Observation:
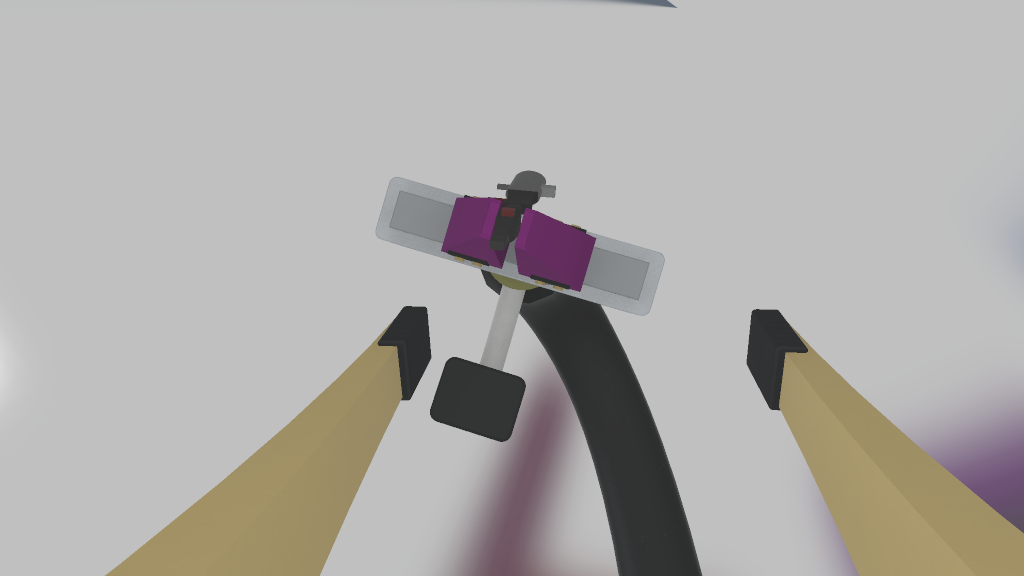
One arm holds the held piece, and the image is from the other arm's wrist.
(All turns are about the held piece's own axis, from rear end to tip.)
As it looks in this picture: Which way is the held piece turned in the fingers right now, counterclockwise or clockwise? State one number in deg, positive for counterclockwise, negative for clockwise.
12
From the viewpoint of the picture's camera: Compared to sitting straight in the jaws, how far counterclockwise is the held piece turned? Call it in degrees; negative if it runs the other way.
12
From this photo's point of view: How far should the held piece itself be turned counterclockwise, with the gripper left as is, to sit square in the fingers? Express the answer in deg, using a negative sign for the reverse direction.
-12
